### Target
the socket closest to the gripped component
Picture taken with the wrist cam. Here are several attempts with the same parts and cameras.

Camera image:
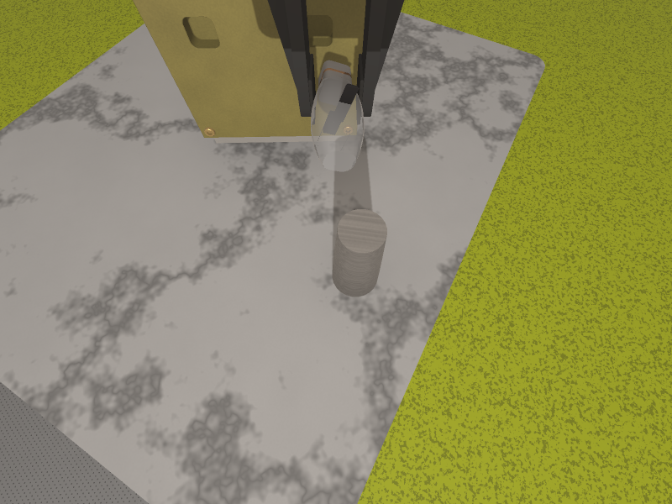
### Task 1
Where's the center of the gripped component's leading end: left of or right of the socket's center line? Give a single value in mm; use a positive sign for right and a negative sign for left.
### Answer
7
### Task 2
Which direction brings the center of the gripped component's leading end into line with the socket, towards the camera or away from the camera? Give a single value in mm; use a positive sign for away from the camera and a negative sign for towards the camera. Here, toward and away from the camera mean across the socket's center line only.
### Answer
-2
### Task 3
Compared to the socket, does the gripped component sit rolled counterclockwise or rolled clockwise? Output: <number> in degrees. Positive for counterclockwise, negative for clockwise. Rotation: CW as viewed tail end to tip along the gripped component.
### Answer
-19.0
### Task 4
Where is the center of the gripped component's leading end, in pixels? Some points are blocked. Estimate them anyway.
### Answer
(334, 74)
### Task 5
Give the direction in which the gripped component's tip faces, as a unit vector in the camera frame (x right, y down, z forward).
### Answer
[-0.04, -0.93, 0.37]

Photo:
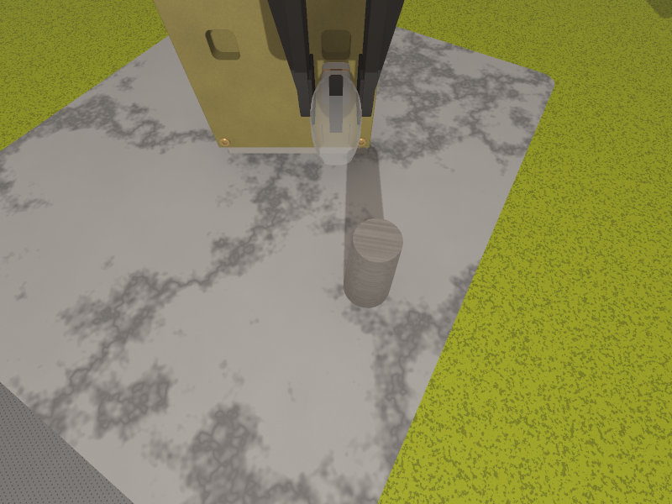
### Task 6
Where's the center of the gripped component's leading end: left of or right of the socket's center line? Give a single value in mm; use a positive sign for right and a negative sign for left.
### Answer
0
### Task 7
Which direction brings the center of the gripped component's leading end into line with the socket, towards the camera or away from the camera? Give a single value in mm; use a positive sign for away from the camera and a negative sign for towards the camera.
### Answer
0
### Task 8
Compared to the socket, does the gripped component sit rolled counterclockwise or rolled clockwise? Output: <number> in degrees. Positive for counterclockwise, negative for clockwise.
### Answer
0.0
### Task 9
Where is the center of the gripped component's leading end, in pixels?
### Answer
(336, 75)
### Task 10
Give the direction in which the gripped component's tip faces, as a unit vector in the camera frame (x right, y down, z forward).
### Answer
[0.00, -0.89, 0.45]

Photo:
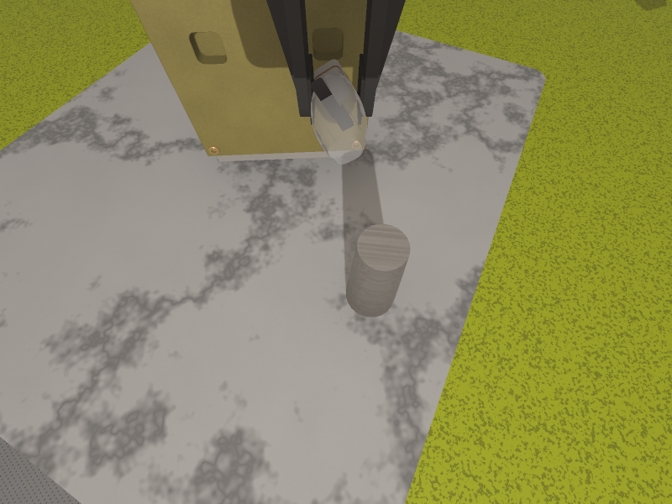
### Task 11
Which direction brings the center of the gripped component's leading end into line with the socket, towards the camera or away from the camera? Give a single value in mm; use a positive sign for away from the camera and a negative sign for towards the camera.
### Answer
-4
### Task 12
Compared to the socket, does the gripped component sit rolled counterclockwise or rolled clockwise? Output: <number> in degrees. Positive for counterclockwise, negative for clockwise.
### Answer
28.6
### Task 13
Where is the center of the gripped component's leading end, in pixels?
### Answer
(330, 75)
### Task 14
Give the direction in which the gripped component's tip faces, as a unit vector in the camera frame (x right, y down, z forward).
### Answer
[-0.13, -0.87, 0.47]

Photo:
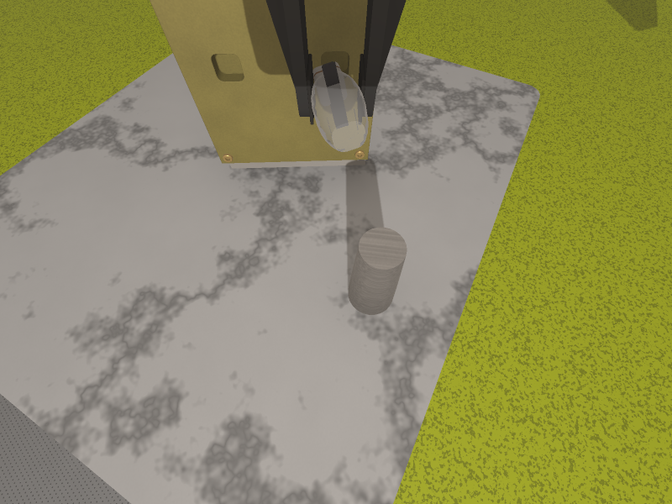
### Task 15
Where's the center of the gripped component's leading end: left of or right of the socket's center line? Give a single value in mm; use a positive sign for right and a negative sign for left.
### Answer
-4
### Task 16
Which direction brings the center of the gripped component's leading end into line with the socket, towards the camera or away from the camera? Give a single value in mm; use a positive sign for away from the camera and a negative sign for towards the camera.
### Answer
6
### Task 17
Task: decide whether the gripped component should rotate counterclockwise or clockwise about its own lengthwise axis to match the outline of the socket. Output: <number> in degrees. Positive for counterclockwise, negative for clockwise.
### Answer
-12.1
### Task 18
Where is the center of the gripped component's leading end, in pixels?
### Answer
(327, 78)
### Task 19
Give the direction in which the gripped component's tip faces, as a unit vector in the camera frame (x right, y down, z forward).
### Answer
[-0.18, -0.79, 0.59]

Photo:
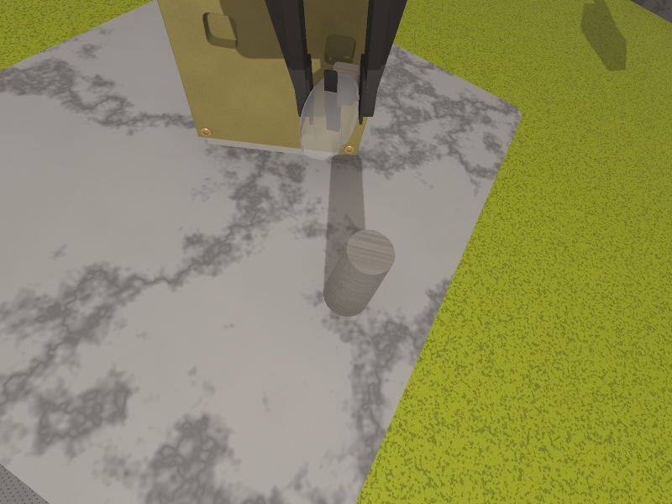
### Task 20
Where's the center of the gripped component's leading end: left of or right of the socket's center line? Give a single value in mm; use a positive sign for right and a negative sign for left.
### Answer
3
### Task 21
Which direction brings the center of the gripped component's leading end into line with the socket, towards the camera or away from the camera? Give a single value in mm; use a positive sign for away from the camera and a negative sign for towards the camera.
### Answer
-1
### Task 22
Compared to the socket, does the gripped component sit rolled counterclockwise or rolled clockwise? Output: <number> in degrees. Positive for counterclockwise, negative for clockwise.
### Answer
9.1
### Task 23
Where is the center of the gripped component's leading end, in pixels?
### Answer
(347, 76)
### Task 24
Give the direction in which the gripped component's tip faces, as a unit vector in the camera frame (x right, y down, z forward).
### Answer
[0.27, -0.84, 0.48]

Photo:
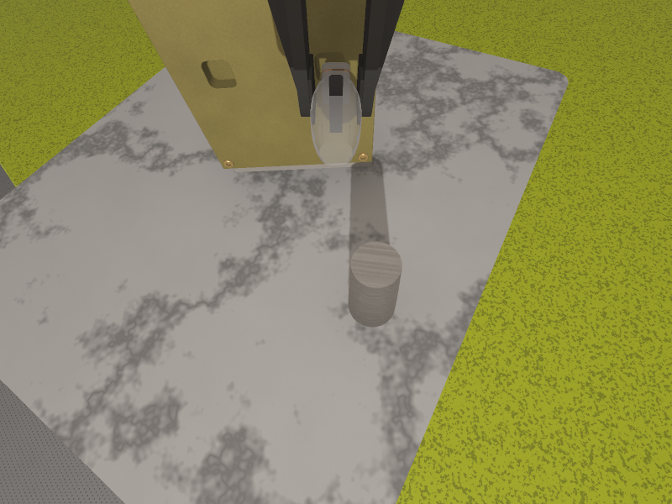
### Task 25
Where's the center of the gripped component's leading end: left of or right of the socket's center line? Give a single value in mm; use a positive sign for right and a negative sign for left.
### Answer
3
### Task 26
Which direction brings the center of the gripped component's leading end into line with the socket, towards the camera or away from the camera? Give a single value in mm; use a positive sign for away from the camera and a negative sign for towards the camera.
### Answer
4
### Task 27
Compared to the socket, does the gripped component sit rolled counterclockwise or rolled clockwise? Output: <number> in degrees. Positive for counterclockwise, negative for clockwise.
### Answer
-3.9
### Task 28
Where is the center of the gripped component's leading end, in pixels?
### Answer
(335, 75)
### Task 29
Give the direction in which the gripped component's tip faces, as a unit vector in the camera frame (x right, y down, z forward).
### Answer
[0.00, -0.89, 0.45]

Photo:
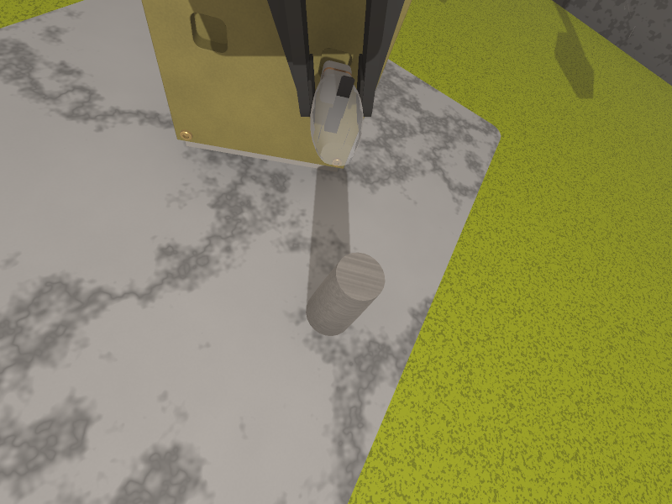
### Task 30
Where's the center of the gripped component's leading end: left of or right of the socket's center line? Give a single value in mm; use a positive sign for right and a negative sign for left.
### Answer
0
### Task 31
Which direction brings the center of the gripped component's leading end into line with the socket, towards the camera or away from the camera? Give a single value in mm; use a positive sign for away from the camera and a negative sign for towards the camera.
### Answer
0
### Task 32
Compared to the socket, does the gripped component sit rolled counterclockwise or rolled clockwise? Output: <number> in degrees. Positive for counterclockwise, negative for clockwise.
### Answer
0.0
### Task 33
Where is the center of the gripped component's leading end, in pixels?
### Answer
(335, 75)
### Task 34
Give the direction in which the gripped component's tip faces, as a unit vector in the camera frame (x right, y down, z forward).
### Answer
[-0.02, -0.89, 0.45]

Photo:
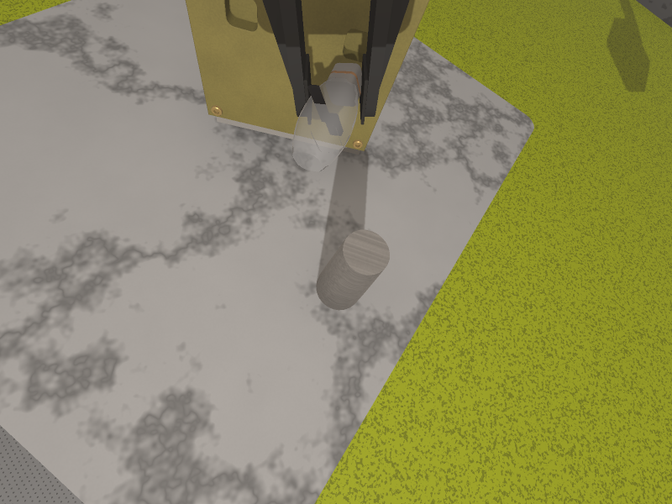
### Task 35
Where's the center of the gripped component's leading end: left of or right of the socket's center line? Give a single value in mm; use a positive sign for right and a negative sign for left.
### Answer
-2
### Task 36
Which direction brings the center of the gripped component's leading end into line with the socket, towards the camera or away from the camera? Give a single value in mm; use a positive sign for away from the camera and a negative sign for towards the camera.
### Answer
1
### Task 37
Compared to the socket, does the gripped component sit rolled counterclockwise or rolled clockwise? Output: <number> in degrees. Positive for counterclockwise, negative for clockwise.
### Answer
27.0
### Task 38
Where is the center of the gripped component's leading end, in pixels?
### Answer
(350, 75)
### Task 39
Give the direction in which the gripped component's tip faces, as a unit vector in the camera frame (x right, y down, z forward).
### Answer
[0.37, -0.89, 0.27]
